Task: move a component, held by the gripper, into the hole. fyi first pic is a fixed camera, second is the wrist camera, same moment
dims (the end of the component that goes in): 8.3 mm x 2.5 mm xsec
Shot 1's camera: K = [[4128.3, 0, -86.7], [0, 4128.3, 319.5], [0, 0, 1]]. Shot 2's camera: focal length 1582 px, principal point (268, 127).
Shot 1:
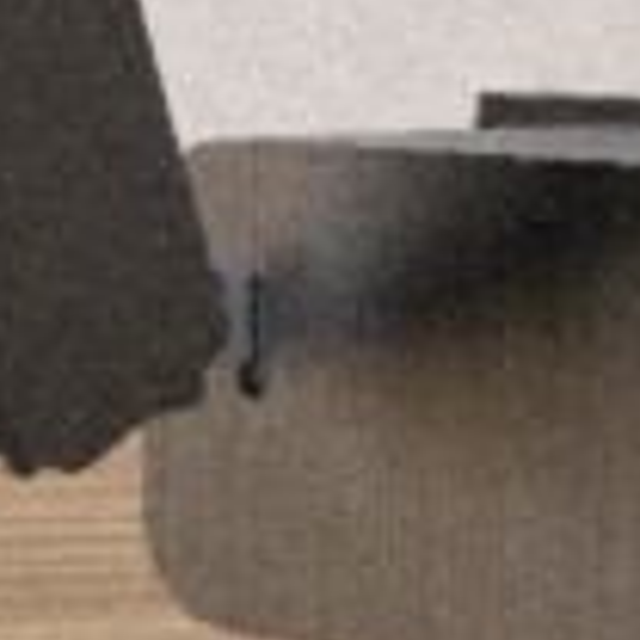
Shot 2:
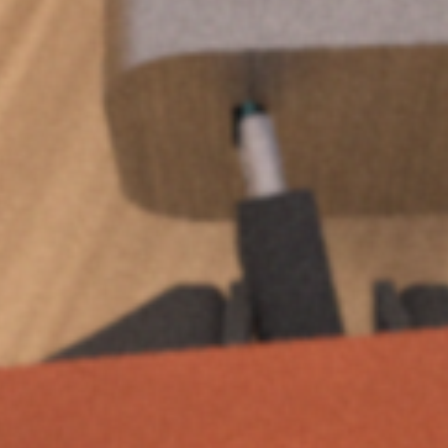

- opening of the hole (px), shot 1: (252, 336)
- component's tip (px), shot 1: (237, 304)
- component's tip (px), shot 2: (254, 133)
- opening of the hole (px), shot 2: (249, 126)
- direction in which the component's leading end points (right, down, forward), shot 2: [-0.20, -0.91, 0.35]
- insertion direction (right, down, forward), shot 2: [-0.04, -0.90, 0.43]
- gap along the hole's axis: 0.002 m
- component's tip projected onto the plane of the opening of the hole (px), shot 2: (253, 113)
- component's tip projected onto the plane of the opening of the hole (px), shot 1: (256, 302)
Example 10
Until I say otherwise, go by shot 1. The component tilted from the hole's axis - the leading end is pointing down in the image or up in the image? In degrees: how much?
up, 5°
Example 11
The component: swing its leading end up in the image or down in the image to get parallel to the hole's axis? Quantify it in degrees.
down, 5°
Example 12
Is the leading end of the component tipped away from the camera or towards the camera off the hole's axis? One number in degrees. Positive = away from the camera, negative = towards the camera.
9
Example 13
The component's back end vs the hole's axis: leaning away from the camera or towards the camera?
towards
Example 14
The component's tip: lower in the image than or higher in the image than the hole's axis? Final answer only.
higher
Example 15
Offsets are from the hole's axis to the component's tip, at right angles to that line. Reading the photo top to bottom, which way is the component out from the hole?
Toward the top
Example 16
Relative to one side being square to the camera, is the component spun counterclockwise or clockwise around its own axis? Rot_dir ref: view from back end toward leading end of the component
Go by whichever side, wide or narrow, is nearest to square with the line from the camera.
clockwise
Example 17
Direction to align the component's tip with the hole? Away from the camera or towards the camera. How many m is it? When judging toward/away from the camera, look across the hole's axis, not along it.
away, 0.001 m
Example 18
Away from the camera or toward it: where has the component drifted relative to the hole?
Toward it
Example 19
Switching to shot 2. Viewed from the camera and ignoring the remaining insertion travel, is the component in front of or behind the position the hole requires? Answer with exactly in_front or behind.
in_front
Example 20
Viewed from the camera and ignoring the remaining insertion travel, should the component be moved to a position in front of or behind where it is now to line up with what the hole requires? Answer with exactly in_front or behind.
behind
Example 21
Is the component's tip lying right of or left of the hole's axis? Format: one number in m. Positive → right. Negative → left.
0.000
